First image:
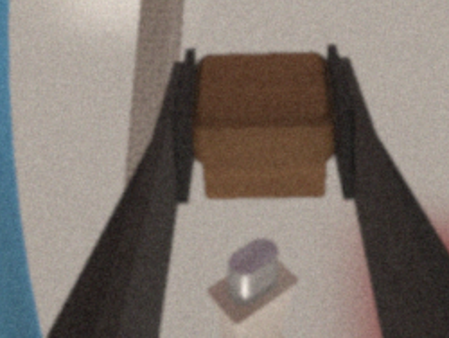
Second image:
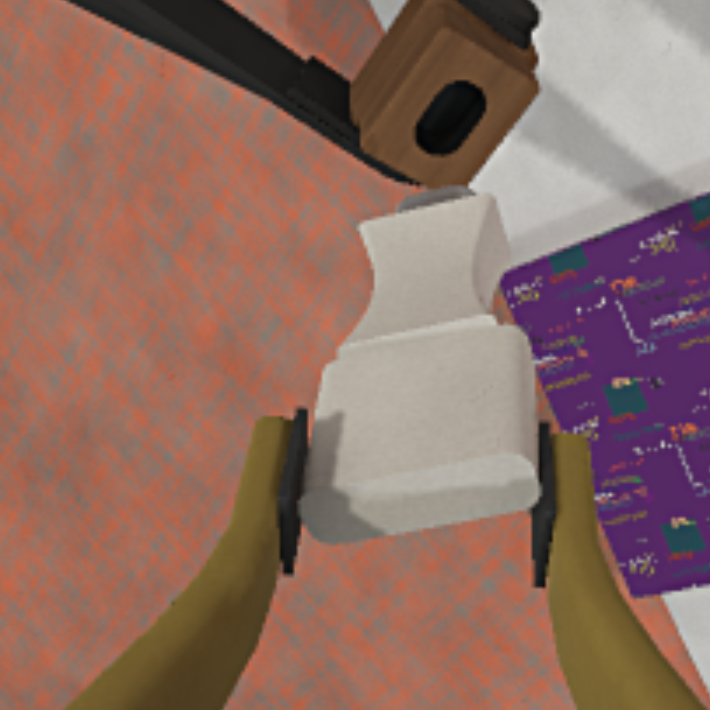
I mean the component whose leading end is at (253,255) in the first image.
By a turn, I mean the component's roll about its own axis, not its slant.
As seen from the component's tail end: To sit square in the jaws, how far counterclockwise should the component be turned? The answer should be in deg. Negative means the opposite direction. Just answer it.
-19
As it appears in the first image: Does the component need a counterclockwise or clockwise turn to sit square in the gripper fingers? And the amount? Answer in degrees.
counterclockwise, 19 degrees
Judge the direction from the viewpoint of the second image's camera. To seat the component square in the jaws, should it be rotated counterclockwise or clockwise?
clockwise
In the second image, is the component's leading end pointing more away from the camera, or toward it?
away
